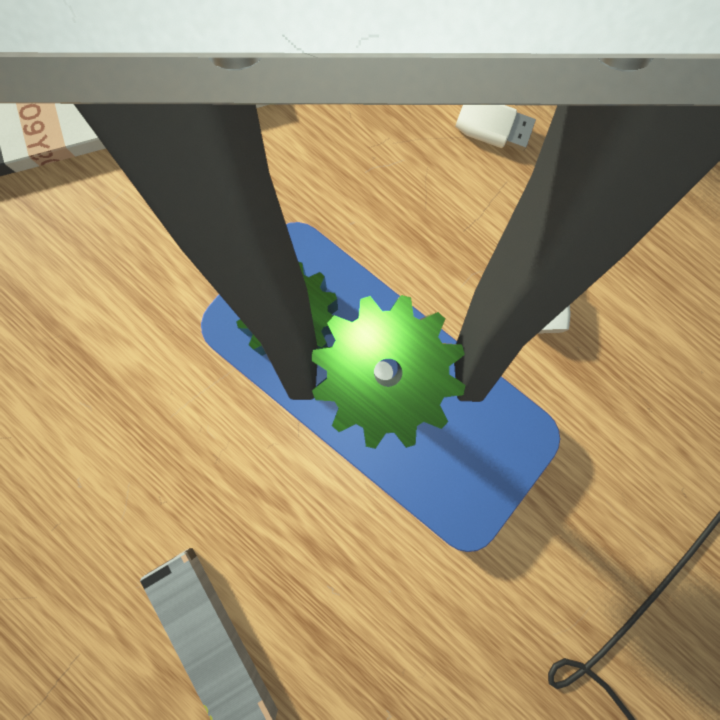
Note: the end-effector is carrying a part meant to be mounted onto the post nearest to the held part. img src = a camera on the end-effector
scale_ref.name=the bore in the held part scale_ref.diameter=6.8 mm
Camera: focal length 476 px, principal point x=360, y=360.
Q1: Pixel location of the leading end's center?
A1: x=385, y=367

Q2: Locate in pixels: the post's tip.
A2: x=381, y=372

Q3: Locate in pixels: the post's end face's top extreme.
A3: x=381, y=361

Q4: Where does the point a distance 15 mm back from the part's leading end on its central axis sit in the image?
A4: x=387, y=371

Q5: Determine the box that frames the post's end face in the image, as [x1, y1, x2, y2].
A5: [370, 361, 392, 383]

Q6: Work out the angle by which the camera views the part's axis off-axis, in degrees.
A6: 5 degrees

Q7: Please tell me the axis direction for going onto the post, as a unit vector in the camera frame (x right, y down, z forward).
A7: [-0.02, 0.12, 0.99]

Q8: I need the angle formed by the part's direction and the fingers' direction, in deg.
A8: 31 degrees

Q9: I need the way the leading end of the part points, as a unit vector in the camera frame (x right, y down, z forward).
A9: [0.01, -0.05, 1.00]

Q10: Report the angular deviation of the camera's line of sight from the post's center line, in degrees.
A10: 7 degrees

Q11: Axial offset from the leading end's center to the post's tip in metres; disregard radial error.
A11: Unclear when looking along the axis: roughly 0.0000 to 0.0140 m. A look from the side would settle it.

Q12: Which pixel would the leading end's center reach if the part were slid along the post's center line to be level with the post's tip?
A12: x=383, y=369

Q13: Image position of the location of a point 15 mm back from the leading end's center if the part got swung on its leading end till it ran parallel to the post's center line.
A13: x=390, y=360

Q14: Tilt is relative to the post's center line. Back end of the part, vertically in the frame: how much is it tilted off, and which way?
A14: 10°, down

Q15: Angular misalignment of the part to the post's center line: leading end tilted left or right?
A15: right

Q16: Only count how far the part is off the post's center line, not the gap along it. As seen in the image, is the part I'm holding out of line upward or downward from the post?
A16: upward

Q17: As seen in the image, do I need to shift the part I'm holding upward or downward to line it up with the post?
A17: downward

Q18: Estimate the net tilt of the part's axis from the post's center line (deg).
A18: 10 degrees

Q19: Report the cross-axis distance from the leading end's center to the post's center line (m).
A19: 0.0010 m
